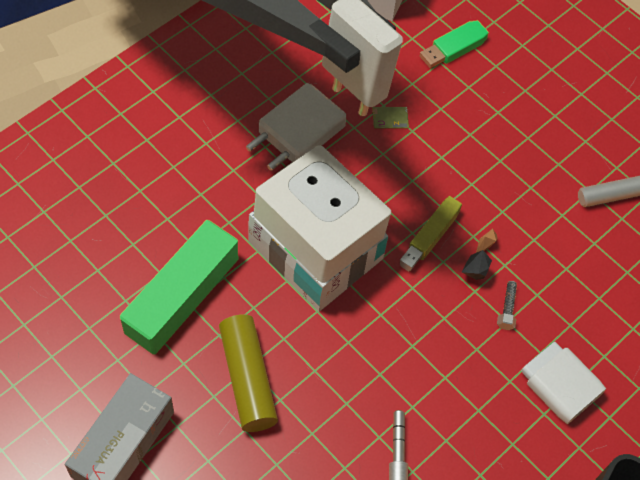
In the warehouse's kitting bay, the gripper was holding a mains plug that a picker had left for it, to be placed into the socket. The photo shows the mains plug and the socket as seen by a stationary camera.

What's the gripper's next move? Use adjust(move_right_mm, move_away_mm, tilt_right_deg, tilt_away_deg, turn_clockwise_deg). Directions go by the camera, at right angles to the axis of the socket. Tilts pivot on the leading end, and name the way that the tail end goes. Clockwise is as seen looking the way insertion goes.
adjust(-3.9, -3.8, -1, 1, 0)

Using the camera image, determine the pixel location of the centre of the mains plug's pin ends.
(349, 101)

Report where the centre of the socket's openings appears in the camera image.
(323, 191)

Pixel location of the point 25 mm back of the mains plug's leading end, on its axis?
(356, 69)

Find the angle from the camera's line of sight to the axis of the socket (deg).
34

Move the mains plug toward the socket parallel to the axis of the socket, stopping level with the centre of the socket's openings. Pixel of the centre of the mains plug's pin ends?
(331, 187)
